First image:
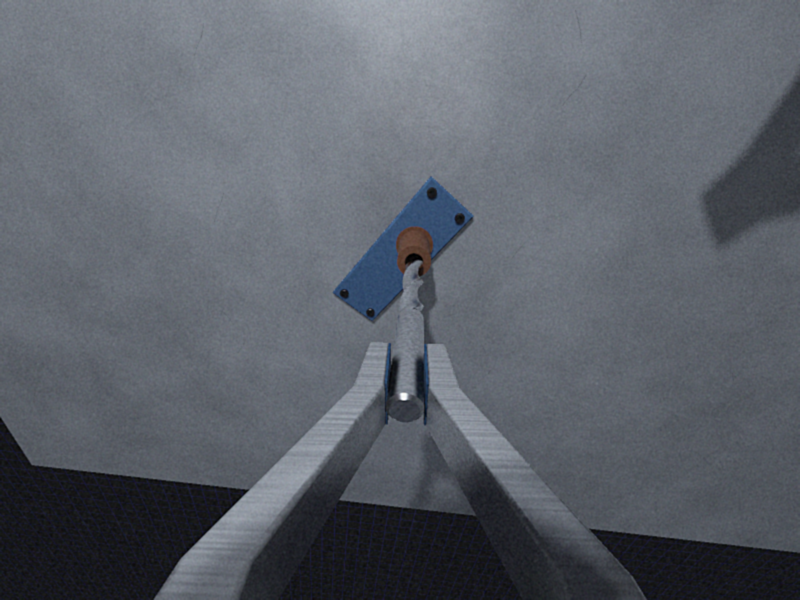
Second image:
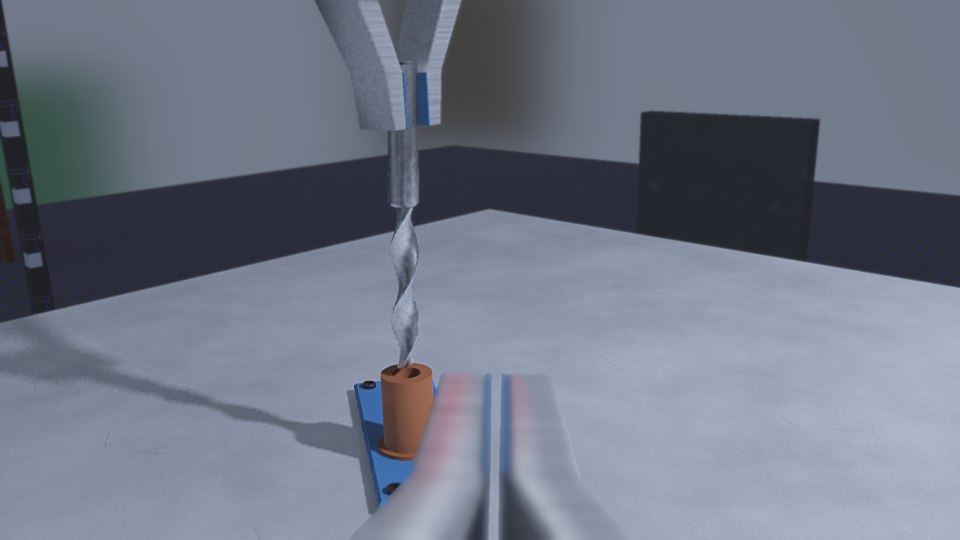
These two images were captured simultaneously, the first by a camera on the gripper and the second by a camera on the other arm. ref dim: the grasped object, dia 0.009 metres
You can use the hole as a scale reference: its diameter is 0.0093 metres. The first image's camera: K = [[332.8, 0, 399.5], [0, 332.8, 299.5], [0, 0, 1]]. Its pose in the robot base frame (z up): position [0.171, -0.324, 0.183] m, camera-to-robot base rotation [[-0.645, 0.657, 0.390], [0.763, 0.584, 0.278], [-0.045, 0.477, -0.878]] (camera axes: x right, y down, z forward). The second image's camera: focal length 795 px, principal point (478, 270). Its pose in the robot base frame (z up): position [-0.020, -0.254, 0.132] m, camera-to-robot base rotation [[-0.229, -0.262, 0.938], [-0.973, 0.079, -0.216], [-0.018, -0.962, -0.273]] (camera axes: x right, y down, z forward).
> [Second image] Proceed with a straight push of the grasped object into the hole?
Yes. It's lined up and straight, so push it straight in.
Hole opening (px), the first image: (414, 262)
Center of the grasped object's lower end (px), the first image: (414, 264)
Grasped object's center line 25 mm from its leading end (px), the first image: (412, 286)
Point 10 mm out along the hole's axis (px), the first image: (413, 270)
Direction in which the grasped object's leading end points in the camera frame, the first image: [0.06, -0.45, 0.89]
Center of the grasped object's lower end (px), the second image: (405, 363)
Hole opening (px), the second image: (406, 372)
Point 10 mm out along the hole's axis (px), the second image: (405, 343)
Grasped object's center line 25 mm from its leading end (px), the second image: (404, 289)
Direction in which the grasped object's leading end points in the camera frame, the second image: [-0.01, 0.96, 0.28]
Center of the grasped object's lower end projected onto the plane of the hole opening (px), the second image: (406, 372)
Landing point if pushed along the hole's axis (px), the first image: (414, 262)
